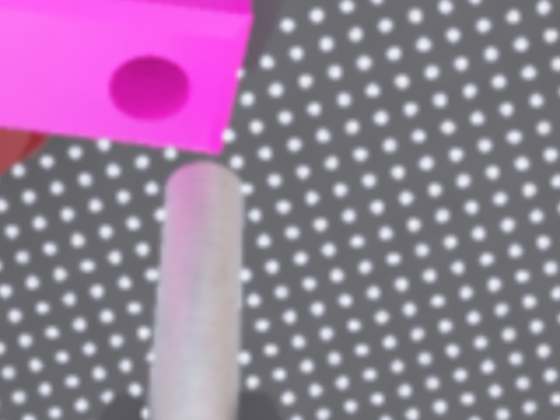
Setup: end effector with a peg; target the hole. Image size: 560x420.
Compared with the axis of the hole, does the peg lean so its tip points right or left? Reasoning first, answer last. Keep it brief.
Tip at [204, 191]
30 mm back along its center line: [195, 356]
If it were straight, that would be at [209, 352]
The difference has a component of 13.0 px left
At about 8.14 px/mm, that's 13.0 / 8.14 = 1.6 mm
Its tail end leans asin(1.6 / 30) = 3° that way, so its tip points right
Answer: Right
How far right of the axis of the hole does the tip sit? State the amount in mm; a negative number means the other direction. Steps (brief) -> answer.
Tip at [204, 191], hole at [149, 88]
Gap along the axis ≈ 10.7 mm
Pushed straight in, it lands at [203, 143]
Its miss has a component of 53.8 px right
Scale that way ≈ 6.94 px/mm
Offset = 53.8 / 6.94 = 7.8 mm
Answer: 7.8
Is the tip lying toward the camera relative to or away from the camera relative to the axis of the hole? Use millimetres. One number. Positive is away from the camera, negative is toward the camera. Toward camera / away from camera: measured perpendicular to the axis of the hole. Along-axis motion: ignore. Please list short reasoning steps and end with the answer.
Tip at [204, 191], hole at [149, 88]
Gap along the axis ≈ 10.7 mm
Pushed straight in, it lands at [203, 143]
Its miss has a component of 55.1 px away from the camera
Scale that way ≈ 5.49 px/mm
Offset = 55.1 / 5.49 = 10.0 mm
Answer: 10.0
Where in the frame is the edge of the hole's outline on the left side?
[108, 88]
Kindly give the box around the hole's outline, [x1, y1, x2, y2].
[108, 54, 191, 121]
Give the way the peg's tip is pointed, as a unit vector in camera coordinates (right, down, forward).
[0.04, -0.61, 0.79]
